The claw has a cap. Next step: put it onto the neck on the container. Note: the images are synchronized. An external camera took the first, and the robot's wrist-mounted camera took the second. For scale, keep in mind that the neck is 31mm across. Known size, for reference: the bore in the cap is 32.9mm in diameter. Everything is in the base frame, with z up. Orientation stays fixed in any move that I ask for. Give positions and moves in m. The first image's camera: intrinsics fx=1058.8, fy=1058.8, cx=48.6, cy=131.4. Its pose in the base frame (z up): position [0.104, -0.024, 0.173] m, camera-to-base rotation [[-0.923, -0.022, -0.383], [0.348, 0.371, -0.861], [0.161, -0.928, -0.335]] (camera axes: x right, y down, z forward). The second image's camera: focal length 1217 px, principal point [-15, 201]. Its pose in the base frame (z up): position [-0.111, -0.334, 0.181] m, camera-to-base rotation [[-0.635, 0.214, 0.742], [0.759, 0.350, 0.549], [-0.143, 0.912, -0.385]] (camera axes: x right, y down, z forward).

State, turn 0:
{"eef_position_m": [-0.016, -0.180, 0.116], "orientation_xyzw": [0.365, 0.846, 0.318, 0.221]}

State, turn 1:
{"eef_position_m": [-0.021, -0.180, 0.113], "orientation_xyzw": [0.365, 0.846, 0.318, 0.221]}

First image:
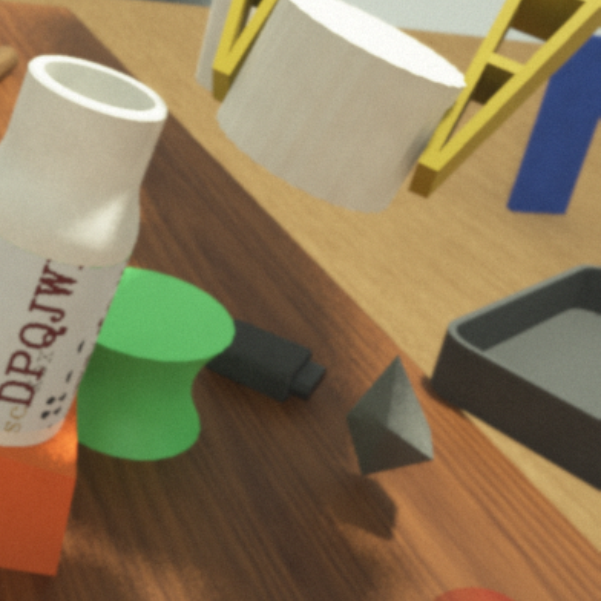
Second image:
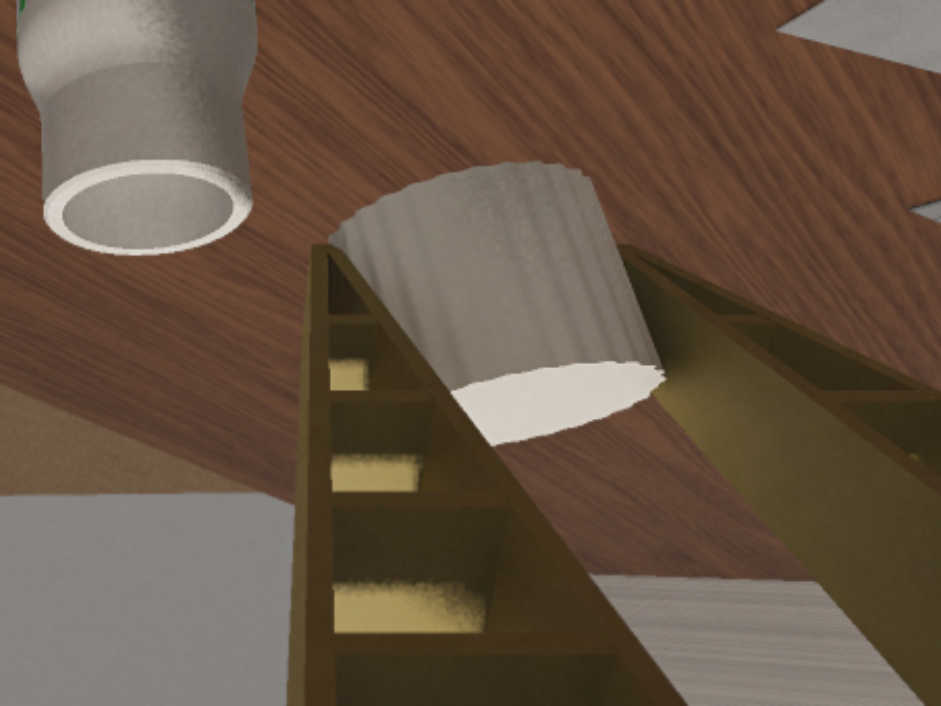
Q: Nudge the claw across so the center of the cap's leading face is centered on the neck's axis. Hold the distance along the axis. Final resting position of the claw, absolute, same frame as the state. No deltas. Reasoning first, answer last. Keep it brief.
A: Now at [-0.021, -0.180, 0.113]
Move by [0.031, -0.031, 0.006]
x: -0.021 + 0.031 = 0.010
y: -0.180 - 0.031 = -0.211
z: 0.113 + 0.006 = 0.119
Answer: [0.010, -0.211, 0.119]
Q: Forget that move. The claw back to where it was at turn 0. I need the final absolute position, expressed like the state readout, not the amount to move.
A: [-0.016, -0.180, 0.116]
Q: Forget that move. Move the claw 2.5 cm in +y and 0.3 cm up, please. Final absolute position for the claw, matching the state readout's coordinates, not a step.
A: [-0.021, -0.155, 0.116]
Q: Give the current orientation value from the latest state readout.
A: [0.365, 0.846, 0.318, 0.221]
